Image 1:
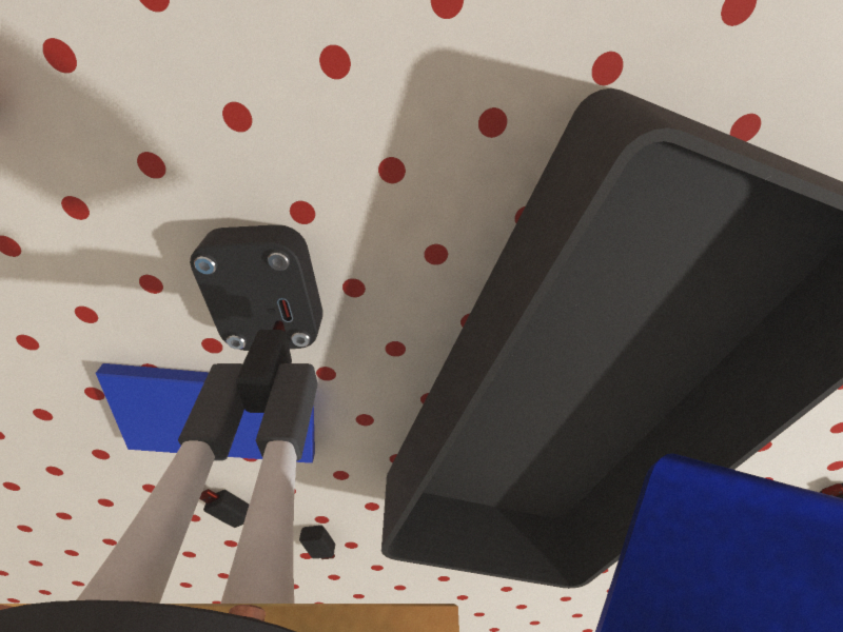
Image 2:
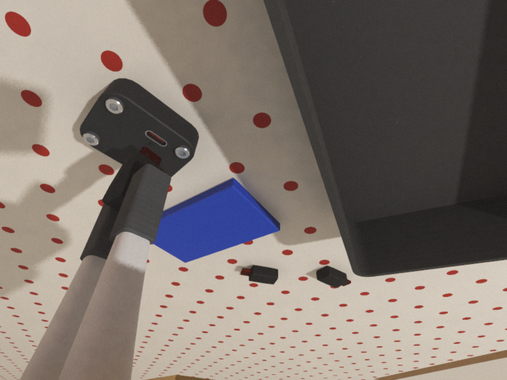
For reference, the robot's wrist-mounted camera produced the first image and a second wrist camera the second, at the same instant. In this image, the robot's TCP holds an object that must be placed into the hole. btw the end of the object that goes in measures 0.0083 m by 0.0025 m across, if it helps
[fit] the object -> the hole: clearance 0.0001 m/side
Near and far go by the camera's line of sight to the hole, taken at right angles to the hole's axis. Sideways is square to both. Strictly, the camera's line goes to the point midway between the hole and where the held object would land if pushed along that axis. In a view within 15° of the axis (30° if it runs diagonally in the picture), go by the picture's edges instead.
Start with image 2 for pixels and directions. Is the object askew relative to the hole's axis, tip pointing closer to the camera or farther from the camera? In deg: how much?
1 degree farther

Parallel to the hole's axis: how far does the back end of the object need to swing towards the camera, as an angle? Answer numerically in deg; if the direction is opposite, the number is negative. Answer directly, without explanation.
-1

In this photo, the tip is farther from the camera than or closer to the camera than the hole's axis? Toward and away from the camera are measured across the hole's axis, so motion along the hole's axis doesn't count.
closer

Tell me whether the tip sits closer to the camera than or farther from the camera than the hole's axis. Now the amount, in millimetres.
1 mm closer

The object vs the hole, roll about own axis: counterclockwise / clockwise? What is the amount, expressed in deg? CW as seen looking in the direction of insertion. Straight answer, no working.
3 degrees clockwise

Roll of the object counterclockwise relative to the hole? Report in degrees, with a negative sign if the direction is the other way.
-3
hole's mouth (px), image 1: (285, 310)
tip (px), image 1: (281, 331)
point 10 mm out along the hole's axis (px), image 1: (277, 331)
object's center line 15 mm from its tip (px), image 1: (267, 365)
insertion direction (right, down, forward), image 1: [0.00, -0.61, 0.80]
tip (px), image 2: (152, 153)
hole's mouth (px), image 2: (156, 138)
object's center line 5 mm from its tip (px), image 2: (147, 162)
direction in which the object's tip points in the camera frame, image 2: [0.06, -0.70, 0.71]
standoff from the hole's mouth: 9 mm
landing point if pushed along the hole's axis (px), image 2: (159, 138)
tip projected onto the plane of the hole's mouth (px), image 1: (288, 312)

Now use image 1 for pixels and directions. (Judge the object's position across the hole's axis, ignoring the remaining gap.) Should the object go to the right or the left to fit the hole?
It should go to the left.

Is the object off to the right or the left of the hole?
It's off to the right.
